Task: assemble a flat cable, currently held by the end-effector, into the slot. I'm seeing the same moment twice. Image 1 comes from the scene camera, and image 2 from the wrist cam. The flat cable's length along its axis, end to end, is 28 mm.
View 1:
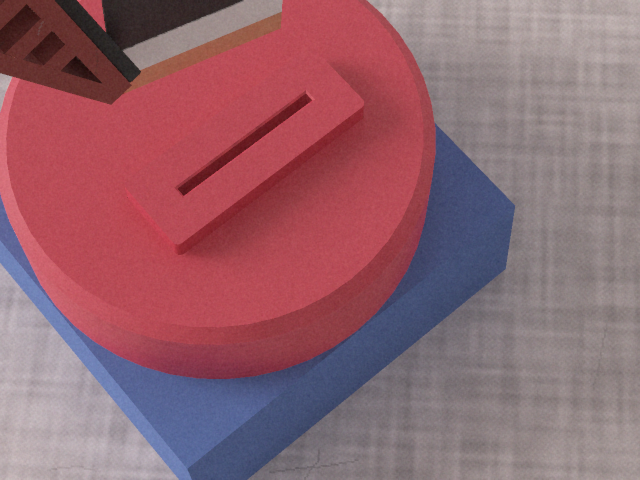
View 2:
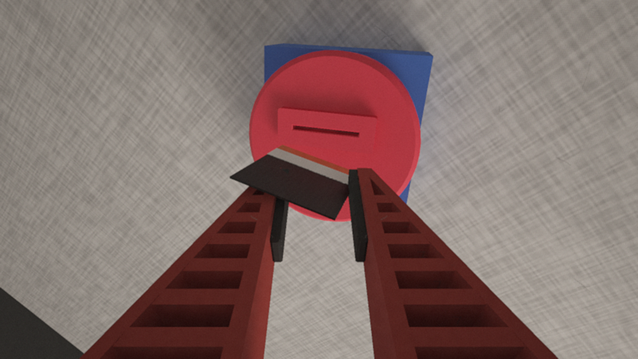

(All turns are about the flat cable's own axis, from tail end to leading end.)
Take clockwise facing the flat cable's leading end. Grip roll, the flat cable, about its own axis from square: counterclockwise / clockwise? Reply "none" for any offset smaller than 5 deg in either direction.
Counterclockwise

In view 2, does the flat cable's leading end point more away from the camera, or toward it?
Away
